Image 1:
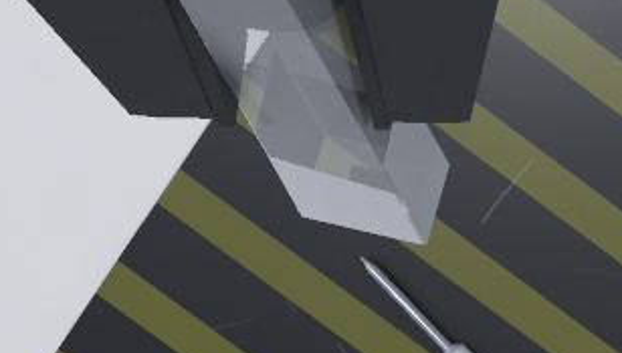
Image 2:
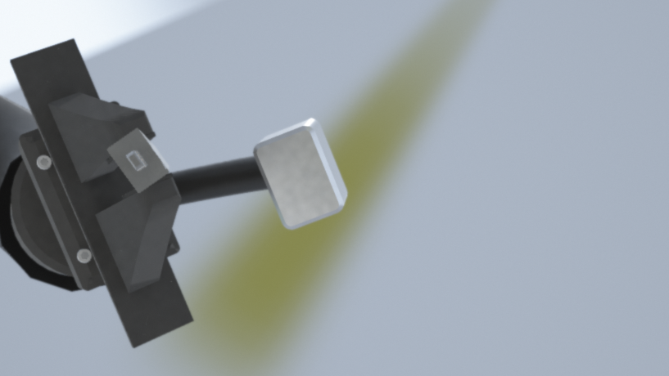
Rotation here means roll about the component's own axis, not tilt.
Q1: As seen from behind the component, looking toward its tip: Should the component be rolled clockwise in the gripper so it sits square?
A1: No
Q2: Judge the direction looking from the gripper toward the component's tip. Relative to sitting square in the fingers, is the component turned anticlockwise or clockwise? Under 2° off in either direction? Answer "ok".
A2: Clockwise
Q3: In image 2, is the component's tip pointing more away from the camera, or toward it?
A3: Toward
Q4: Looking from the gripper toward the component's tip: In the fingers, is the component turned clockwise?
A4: Yes
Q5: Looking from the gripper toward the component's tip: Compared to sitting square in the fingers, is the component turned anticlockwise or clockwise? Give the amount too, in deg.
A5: Clockwise, 13.0°
